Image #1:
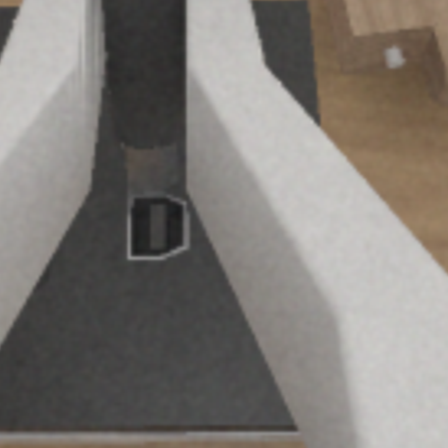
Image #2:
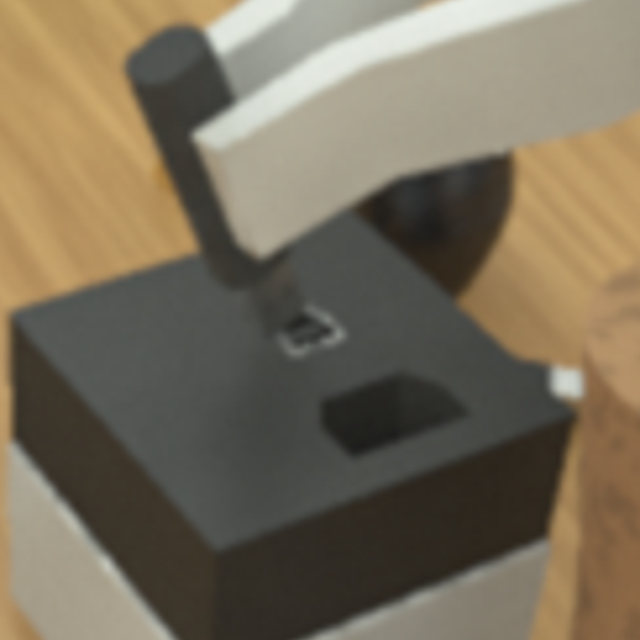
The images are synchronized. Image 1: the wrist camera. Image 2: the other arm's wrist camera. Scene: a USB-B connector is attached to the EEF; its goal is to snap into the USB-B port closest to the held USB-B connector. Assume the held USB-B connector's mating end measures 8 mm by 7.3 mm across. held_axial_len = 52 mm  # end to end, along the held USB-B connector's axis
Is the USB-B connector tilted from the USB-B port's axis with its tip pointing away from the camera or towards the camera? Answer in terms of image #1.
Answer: towards
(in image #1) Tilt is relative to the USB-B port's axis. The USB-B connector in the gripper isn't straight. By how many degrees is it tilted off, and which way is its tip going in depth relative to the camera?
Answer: 20°, tip toward the camera
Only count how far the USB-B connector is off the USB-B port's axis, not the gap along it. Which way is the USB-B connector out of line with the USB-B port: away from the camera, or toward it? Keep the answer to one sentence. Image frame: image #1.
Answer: It is out of line away from the camera.
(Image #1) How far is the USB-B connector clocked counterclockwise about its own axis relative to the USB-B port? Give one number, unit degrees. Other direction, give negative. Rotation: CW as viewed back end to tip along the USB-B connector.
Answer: 9
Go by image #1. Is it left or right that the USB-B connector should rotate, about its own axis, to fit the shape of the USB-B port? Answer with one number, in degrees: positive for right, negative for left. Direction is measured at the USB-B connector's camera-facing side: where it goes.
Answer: -9
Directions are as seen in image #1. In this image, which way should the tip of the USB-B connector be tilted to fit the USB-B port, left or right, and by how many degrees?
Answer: Right, 8 degrees
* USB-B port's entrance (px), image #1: (157, 225)
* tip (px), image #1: (150, 171)
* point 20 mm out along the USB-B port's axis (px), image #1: (146, 187)
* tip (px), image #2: (272, 315)
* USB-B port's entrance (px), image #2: (303, 329)
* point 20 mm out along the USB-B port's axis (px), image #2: (313, 220)
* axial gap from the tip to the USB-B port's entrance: 5 mm
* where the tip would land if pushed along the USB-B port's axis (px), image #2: (270, 343)
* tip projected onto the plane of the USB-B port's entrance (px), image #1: (153, 181)
